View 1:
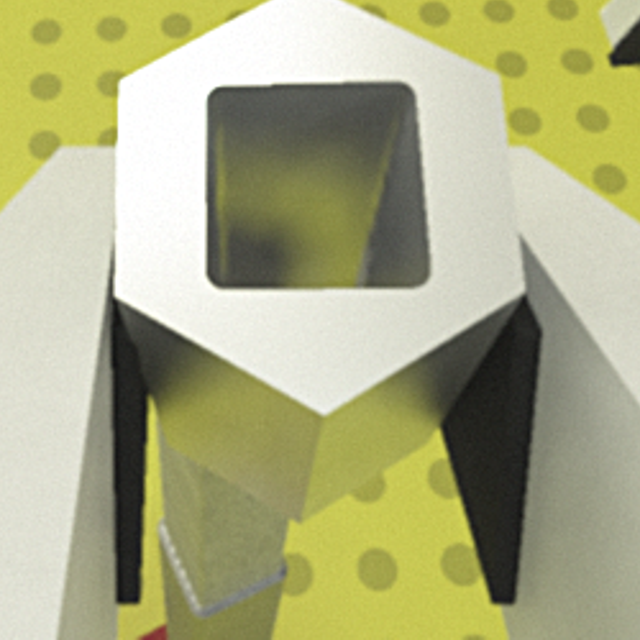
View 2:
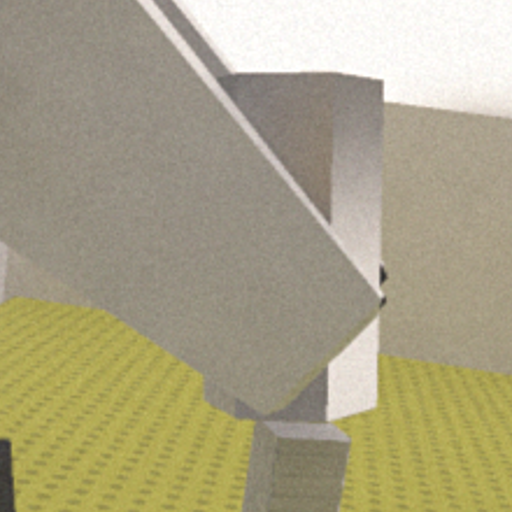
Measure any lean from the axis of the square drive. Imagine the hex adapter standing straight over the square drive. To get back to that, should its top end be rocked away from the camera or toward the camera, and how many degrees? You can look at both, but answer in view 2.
Toward the camera, 3 degrees.
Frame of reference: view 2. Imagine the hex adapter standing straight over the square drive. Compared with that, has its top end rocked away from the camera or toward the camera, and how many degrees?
Away from the camera, 3 degrees.
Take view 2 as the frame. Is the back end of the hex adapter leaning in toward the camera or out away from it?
away
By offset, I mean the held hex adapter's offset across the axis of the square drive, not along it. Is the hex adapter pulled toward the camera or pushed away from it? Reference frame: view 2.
pulled
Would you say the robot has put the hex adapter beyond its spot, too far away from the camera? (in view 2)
No
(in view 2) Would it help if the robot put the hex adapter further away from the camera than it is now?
Yes
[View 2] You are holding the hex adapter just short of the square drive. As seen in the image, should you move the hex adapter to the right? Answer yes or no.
Yes
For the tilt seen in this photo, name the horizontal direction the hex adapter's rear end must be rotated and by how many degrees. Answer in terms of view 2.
Right, 8°
